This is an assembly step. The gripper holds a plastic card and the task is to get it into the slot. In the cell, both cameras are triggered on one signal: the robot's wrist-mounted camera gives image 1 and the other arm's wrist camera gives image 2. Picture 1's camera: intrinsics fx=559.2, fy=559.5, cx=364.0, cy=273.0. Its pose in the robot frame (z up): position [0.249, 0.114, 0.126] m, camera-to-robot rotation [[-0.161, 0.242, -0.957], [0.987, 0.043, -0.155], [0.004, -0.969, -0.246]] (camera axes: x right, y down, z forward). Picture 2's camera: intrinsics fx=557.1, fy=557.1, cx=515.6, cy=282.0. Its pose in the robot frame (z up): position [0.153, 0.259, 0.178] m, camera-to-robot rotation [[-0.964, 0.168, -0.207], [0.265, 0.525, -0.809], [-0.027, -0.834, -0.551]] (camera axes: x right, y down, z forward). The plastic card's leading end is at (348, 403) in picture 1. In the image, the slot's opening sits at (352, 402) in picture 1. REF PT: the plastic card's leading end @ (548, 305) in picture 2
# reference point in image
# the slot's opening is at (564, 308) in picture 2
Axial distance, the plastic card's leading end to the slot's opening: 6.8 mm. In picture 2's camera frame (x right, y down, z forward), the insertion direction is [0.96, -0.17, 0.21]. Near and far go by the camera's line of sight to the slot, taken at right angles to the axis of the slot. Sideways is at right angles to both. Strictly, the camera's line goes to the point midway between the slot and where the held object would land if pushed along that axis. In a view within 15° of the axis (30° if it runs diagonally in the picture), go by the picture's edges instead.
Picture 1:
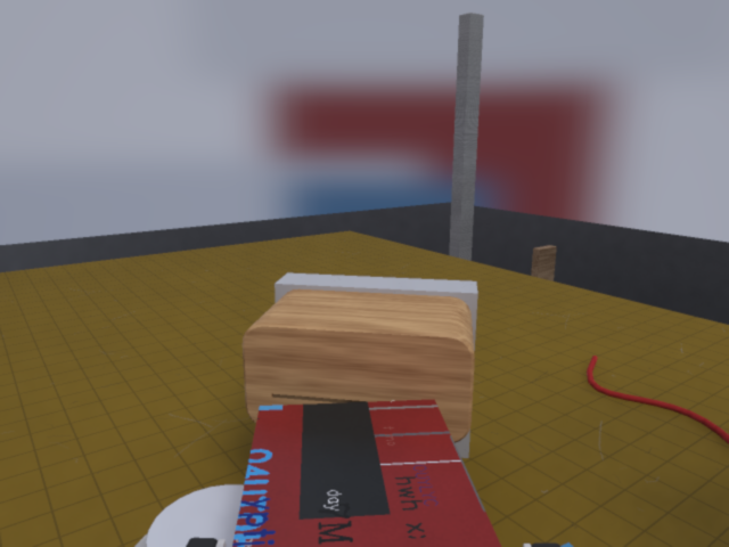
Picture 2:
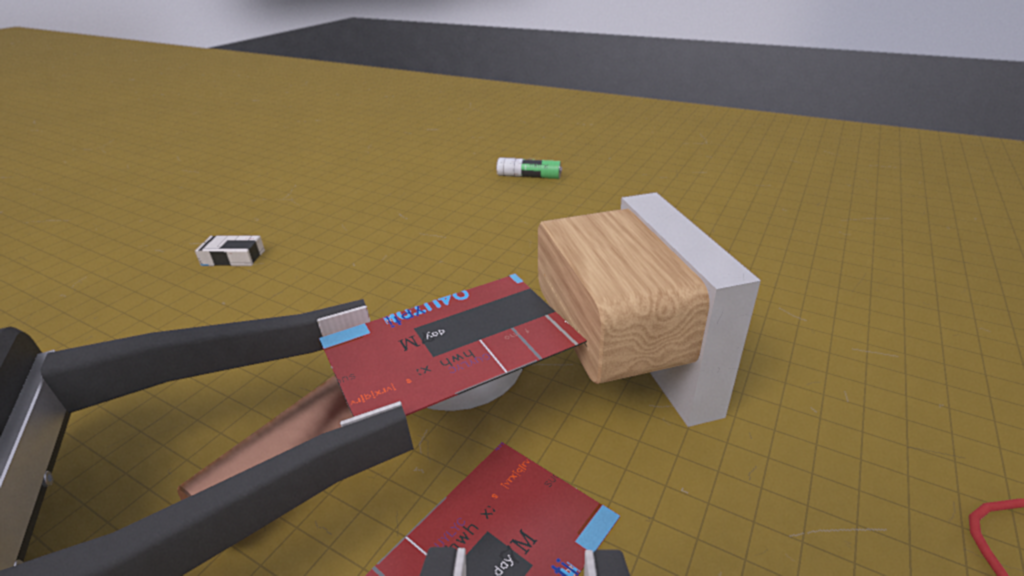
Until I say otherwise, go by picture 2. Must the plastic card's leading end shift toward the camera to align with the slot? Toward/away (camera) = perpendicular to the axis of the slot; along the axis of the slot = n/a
no
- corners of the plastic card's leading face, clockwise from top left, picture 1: (264, 405), (430, 399), (430, 401), (264, 408)
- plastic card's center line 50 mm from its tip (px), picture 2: (434, 346)
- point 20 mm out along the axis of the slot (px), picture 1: (340, 434)
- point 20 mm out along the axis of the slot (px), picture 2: (517, 316)
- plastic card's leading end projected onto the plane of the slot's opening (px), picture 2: (564, 302)
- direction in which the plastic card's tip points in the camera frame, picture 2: [0.87, -0.29, 0.40]
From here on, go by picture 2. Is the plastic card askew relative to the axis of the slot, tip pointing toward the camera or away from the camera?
away
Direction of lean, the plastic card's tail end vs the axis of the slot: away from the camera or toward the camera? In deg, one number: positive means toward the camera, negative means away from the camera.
11.5
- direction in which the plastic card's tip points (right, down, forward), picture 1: [-0.09, -0.24, 0.97]
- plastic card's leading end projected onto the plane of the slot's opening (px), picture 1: (352, 393)
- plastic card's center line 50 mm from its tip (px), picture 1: (361, 508)
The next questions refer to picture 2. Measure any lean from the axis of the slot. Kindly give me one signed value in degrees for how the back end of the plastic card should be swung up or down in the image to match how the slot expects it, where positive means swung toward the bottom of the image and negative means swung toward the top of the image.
-8.6°
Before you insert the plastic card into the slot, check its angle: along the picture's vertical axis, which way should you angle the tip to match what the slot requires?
Down
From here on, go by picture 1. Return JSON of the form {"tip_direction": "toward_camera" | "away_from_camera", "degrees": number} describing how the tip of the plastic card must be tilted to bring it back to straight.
{"tip_direction": "toward_camera", "degrees": 5.0}
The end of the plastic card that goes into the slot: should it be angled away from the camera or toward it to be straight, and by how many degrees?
Toward the camera, 5.0°
